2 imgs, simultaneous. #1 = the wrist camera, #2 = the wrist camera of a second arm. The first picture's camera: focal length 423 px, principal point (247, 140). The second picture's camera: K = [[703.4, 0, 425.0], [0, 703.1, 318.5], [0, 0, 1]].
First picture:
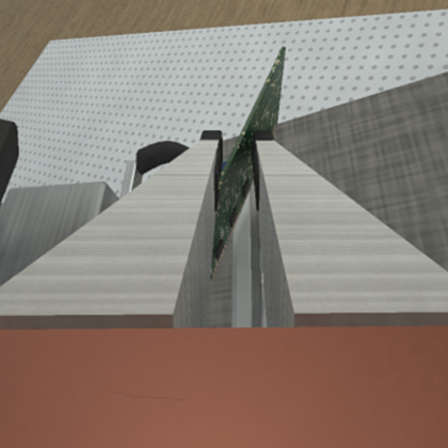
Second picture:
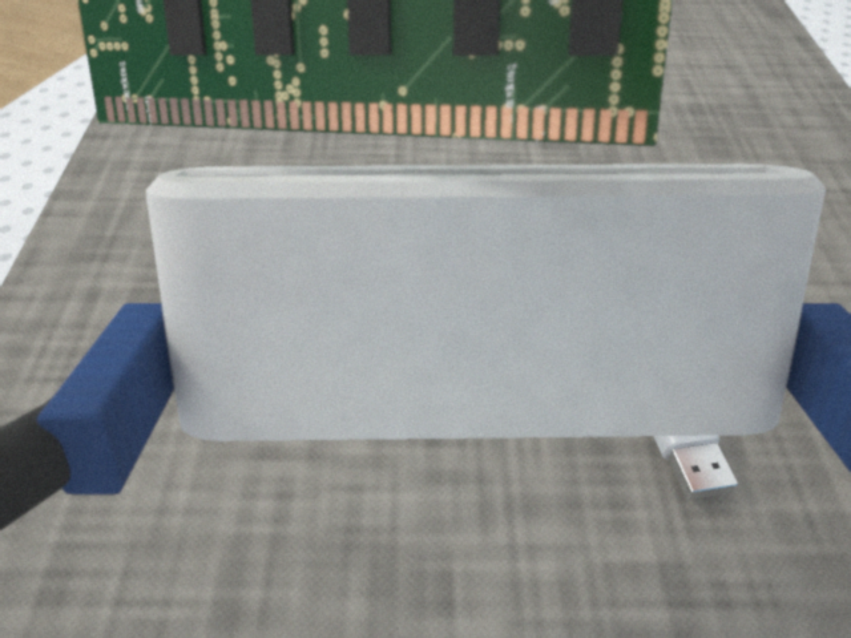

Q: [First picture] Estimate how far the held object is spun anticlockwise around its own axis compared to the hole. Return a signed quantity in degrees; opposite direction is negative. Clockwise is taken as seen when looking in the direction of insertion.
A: -21.1
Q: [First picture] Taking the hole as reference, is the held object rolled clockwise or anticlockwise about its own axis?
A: clockwise
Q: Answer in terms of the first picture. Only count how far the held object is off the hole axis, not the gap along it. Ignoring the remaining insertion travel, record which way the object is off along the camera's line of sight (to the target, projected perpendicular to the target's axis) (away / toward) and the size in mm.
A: Away, 19.1 mm
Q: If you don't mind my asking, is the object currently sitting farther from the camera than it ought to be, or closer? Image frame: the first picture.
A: farther
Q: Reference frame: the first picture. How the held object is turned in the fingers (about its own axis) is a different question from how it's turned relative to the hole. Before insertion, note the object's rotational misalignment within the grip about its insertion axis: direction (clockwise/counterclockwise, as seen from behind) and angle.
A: Clockwise, 21.1°
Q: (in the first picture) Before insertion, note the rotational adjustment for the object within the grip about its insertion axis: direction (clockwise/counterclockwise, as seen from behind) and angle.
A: Counterclockwise, 21.1°
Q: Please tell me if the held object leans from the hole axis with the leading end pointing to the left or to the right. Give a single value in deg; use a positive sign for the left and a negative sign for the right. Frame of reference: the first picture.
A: -0.3
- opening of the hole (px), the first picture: (255, 239)
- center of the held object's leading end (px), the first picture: (247, 192)
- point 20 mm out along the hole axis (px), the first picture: (256, 218)
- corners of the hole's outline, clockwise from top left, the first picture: (249, 156), (257, 156), (263, 348), (252, 348)
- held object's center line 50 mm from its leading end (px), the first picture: (248, 122)
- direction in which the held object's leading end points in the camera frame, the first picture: [-0.01, 0.59, 0.81]
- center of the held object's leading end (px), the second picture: (340, 132)
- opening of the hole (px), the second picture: (478, 171)
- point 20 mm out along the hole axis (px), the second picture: (482, 21)
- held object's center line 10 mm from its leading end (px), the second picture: (337, 55)
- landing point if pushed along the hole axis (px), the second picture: (342, 176)
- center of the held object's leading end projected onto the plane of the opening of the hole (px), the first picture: (246, 199)
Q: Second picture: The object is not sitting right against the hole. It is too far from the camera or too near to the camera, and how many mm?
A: Too near to the camera, by 3.2 mm.
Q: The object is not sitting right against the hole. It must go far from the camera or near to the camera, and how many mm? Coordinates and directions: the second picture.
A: Far from the camera, by 3.2 mm.
